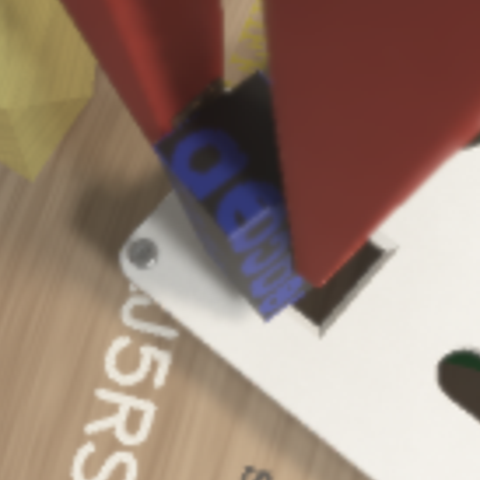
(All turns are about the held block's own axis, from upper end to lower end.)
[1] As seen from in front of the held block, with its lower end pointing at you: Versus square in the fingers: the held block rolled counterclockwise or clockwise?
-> counterclockwise
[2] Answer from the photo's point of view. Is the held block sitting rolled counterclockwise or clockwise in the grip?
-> clockwise
